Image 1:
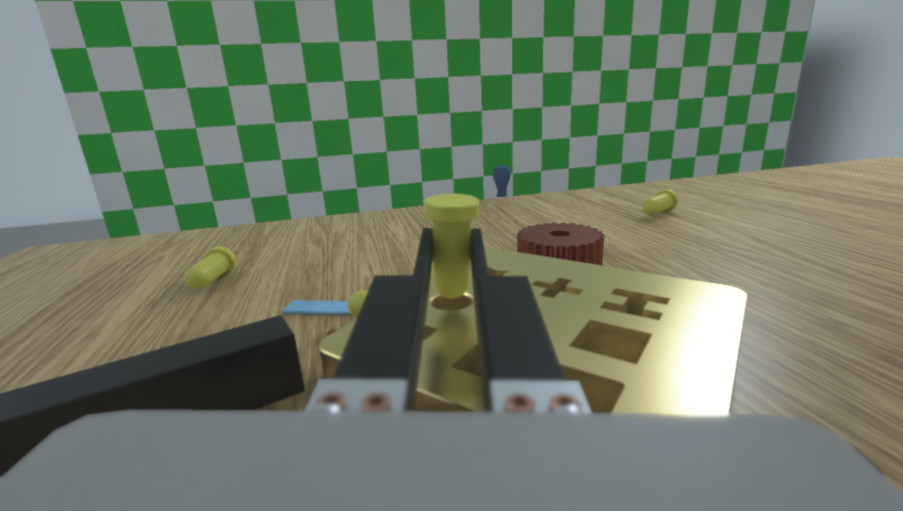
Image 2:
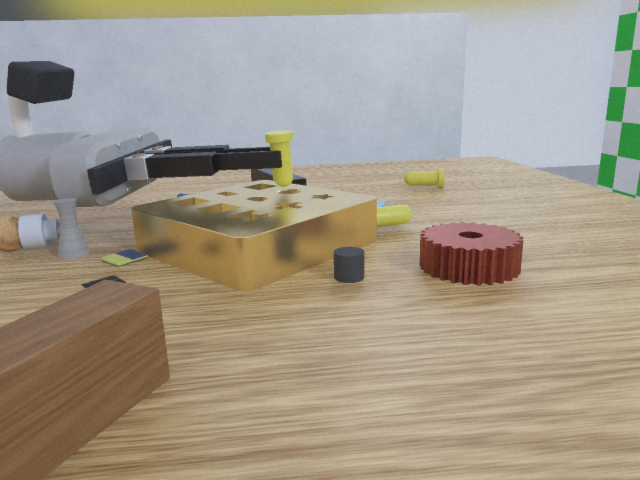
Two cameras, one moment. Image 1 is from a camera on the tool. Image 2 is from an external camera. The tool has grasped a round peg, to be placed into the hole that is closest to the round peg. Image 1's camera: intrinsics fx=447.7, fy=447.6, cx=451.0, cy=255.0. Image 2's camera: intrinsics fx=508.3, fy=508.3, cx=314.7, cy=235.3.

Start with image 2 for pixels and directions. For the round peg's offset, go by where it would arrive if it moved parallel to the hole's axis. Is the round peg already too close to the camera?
No
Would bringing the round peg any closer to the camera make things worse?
No
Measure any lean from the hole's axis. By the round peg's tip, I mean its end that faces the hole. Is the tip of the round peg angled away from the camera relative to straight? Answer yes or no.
yes
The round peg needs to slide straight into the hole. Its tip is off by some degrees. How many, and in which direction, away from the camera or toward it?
3 degrees, away from the camera.
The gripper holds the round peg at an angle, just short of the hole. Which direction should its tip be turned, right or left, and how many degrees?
Left, 3 degrees
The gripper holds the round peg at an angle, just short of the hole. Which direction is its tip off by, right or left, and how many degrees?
Right, 3 degrees
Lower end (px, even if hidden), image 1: (451, 296)
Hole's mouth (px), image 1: (451, 300)
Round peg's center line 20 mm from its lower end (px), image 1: (451, 252)
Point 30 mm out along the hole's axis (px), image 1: (448, 235)
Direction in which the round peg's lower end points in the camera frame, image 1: [0.00, 0.93, 0.36]
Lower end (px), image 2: (283, 186)
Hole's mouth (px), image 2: (289, 191)
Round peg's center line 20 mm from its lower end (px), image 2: (281, 161)
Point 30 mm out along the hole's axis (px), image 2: (287, 153)
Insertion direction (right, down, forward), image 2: [0.03, 0.96, 0.29]
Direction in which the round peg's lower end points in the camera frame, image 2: [0.07, 0.94, 0.33]
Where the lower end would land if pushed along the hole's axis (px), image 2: (284, 191)
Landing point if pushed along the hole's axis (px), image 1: (452, 304)
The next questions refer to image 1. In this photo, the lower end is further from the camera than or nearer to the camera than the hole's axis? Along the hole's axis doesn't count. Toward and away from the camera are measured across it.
Nearer
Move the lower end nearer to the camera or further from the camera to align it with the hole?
Further
